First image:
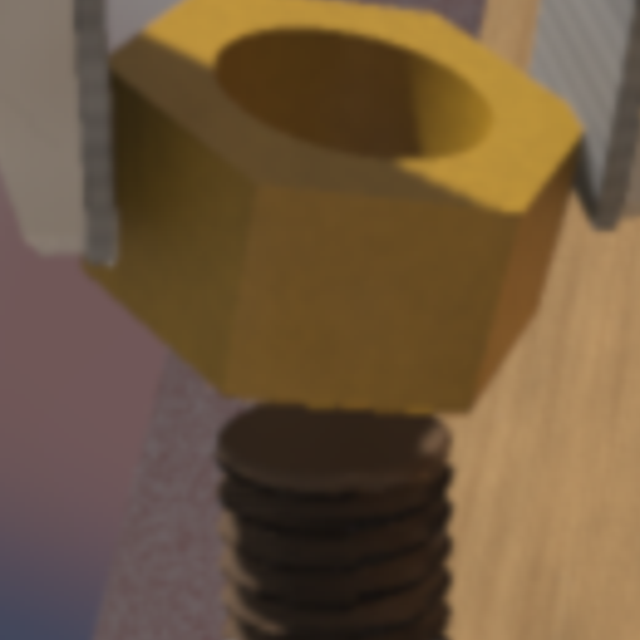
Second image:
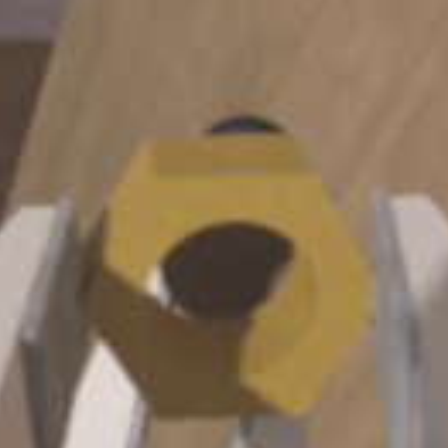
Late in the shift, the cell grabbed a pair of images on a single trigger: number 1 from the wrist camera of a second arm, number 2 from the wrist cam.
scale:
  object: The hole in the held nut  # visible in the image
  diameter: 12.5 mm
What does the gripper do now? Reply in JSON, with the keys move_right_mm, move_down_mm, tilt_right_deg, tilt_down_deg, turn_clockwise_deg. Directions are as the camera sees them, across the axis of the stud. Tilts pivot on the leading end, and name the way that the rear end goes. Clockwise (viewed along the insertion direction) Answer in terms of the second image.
{"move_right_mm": 0.5, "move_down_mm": 1.5, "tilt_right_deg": -9, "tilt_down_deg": -14, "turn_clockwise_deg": 0}
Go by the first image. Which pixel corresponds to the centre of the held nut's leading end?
(316, 296)
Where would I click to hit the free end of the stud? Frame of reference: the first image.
(334, 431)
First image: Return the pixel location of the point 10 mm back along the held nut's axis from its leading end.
(354, 95)
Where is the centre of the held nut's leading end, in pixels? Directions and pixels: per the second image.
(217, 250)
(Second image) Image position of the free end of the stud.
(225, 258)
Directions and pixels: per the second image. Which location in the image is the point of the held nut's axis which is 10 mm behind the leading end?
(232, 300)
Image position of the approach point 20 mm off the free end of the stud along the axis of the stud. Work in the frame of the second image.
(216, 297)
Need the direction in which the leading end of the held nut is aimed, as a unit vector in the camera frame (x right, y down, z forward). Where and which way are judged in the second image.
[-0.13, -0.39, 0.91]
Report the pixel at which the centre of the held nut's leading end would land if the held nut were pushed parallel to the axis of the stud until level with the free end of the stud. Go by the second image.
(219, 240)
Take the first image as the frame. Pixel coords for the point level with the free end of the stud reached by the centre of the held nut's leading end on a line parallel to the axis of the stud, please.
(319, 421)
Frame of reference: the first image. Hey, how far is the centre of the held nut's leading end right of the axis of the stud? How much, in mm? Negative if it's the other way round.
-0.7
